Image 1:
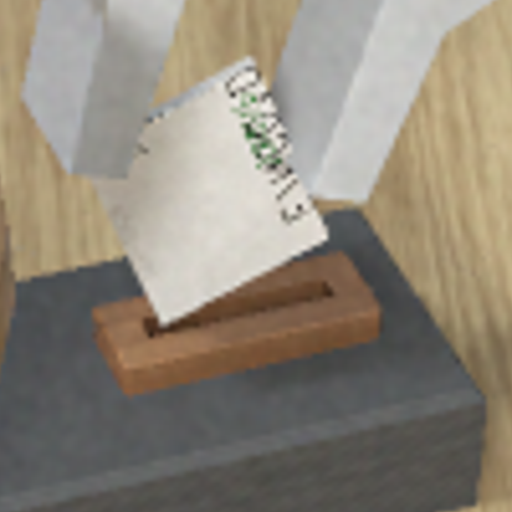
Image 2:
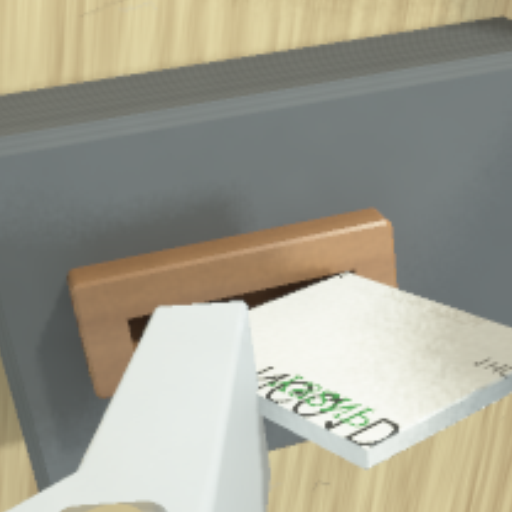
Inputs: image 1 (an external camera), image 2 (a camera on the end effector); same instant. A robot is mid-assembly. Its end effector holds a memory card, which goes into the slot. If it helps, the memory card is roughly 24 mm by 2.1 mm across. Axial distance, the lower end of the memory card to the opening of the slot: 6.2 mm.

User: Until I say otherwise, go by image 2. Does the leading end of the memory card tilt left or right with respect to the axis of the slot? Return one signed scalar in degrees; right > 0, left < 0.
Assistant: -20.7
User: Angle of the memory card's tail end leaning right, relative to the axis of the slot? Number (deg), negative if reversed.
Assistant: +20.7
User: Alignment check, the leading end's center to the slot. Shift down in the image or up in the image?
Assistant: Down
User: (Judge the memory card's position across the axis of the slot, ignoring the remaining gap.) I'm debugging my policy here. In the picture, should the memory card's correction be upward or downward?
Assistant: Downward
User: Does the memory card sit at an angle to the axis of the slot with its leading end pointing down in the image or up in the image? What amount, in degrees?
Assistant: Down, 4.3°
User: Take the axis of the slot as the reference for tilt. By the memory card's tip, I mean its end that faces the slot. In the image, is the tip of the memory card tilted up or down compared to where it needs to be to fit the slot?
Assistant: down
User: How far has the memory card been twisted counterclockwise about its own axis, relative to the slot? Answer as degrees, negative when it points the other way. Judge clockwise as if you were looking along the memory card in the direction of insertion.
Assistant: -0.7
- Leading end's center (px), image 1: (243, 278)
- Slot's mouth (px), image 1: (237, 307)
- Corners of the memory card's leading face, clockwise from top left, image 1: (157, 316), (323, 229), (329, 239), (163, 326)
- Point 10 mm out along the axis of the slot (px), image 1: (238, 245)
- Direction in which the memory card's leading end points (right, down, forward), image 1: [0.36, 0.52, 0.78]
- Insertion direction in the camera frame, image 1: [0.03, 0.68, 0.73]
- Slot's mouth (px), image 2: (247, 309)
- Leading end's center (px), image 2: (259, 315)
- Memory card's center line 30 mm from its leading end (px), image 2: (456, 397)
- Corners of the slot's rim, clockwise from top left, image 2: (127, 319), (355, 268), (358, 300), (134, 351)
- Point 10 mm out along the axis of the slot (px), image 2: (270, 346)
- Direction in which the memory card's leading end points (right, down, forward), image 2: [-0.67, -0.27, 0.69]
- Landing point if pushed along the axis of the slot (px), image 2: (245, 293)
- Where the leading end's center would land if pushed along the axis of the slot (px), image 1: (242, 316)
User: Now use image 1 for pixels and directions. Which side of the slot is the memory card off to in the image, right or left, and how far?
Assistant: Right, 0.7 mm
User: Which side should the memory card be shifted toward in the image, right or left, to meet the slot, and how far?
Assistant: Left, 0.7 mm
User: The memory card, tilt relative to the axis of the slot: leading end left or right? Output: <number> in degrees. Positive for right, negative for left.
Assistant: +18.4
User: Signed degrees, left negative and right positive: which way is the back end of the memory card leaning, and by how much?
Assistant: -18.4°
